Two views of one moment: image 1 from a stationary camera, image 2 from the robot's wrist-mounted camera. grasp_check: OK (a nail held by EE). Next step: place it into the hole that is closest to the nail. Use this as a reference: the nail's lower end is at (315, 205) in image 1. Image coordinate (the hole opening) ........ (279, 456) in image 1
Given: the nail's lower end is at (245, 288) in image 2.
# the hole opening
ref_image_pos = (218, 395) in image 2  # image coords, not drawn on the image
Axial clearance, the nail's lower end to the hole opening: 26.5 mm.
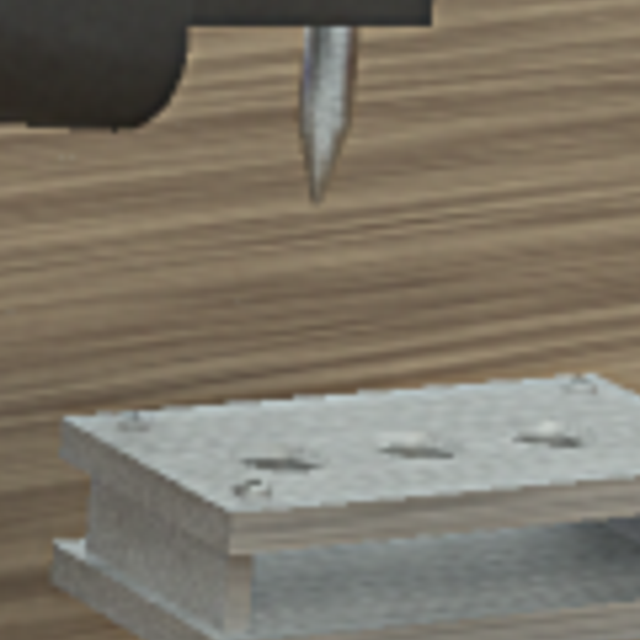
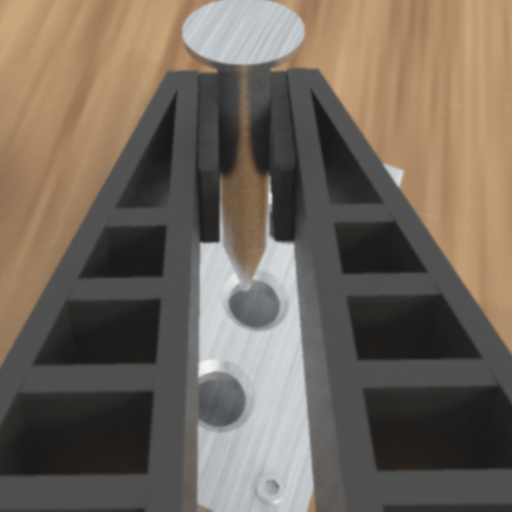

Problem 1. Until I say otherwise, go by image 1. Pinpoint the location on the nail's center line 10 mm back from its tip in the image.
(325, 109)
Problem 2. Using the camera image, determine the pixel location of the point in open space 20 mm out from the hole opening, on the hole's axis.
(292, 269)
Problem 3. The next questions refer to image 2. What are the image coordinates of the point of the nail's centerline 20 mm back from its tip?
(244, 171)
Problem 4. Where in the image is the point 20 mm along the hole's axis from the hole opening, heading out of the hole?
(237, 332)
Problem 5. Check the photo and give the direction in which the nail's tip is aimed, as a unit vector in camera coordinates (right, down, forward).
[0.02, 0.83, 0.56]
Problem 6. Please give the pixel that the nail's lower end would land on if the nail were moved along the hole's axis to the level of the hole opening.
(220, 376)
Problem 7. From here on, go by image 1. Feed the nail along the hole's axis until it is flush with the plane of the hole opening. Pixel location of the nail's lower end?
(297, 452)
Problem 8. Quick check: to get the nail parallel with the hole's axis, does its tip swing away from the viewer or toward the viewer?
Away
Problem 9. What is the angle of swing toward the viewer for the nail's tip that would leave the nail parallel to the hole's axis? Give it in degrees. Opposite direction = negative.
-15
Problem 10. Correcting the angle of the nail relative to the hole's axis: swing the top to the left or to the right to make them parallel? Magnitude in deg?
1° left
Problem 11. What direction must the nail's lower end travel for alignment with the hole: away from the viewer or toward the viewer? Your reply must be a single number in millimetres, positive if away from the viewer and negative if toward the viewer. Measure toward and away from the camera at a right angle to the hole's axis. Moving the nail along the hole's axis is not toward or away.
-2.2
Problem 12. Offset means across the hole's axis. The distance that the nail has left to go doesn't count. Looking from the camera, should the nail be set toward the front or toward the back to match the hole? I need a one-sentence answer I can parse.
It should be set toward the front.
